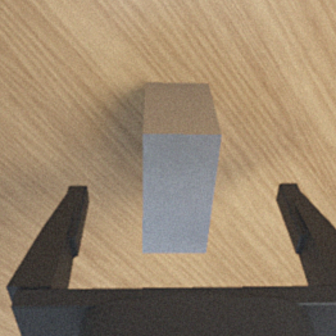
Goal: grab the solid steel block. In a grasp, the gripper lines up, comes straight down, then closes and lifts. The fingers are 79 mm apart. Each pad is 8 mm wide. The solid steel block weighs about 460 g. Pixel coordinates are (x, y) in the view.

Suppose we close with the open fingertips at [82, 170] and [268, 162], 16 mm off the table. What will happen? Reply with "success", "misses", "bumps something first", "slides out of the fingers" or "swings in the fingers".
success
